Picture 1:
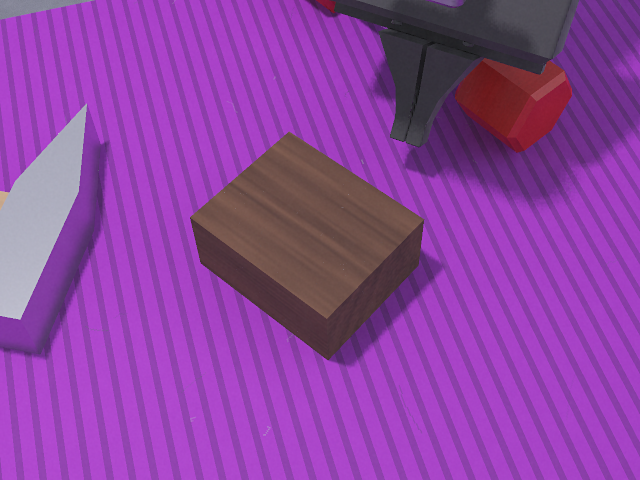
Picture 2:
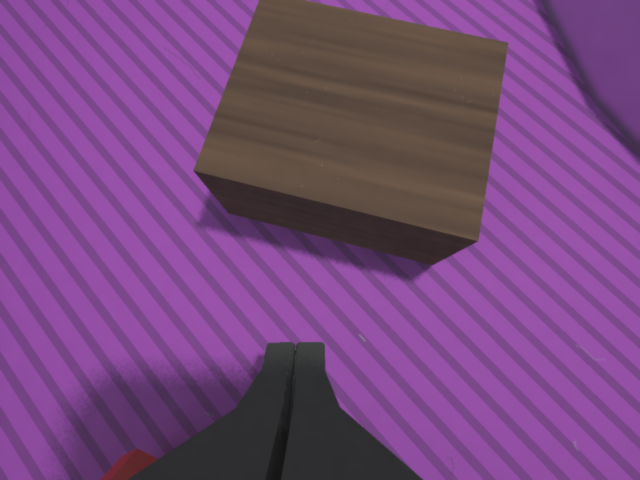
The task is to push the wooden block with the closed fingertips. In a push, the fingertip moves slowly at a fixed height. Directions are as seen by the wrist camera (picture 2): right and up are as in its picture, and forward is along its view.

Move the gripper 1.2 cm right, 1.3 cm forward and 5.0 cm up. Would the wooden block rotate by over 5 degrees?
No.

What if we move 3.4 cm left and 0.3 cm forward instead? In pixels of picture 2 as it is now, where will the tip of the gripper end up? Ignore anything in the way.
[179, 358]

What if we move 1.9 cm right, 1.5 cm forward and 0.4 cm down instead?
[356, 356]
